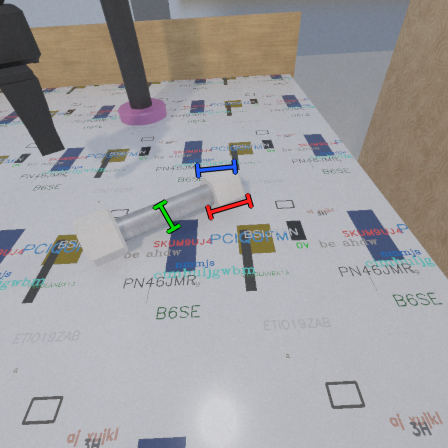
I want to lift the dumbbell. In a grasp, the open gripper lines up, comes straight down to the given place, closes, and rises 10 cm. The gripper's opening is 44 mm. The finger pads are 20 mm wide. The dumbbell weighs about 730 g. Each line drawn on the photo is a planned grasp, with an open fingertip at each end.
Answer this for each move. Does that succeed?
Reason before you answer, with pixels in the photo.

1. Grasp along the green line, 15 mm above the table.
Open fingertips: (160, 204) and (173, 228)
Way in: clear.
The fingers overlap it by 18 mm from their tips.
Width at the pads: 24 mm
Once gripped, the pads press on it head-on.
Weight: about 730 g
Center of mass: (167, 211), 2 mm horizontally from the middle of where it's gripped
The pads can hold that.
Answer: Yes
